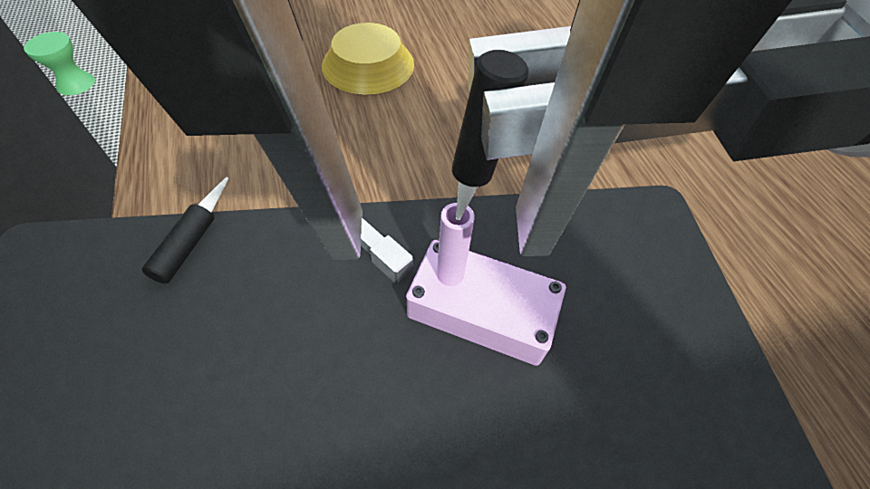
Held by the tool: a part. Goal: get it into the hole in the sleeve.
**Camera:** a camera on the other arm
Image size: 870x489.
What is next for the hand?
Swing the part's top 6 deg left, pivoting on its tip. Move the part 3.1 mm farther from the camera. Then slide it straight in.
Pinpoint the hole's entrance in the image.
(457, 215)
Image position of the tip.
(458, 218)
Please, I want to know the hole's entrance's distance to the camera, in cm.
20.8 cm
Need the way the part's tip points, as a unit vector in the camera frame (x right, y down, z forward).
[-0.12, 0.56, 0.82]
